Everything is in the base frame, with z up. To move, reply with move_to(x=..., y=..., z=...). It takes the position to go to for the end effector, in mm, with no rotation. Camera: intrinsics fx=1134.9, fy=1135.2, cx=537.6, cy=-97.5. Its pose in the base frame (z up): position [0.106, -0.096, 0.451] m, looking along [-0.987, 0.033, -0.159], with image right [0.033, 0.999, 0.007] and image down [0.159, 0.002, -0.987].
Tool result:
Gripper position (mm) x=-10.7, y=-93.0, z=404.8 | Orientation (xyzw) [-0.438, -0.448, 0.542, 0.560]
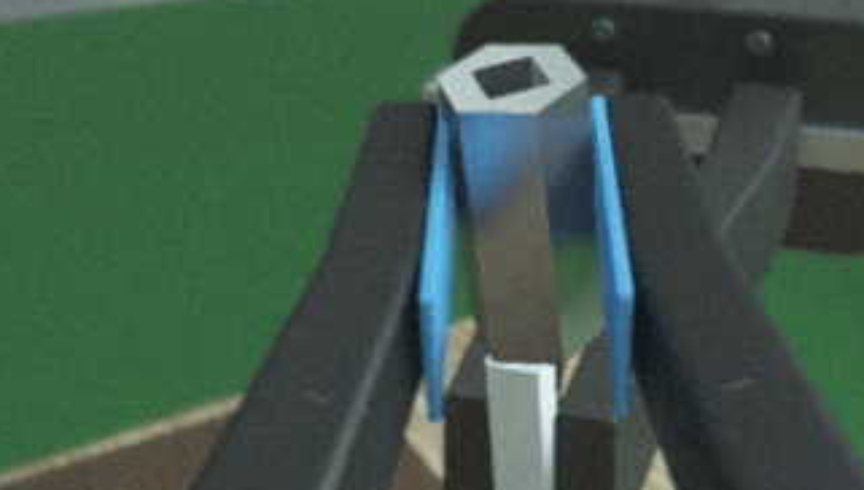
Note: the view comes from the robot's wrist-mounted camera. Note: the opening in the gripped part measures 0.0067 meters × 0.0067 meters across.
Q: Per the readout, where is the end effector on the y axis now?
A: -93.0 mm
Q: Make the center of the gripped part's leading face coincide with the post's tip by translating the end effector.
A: move_to(x=-14.4, y=-95.1, z=399.4)
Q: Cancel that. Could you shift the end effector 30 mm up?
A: move_to(x=-10.7, y=-93.0, z=434.8)
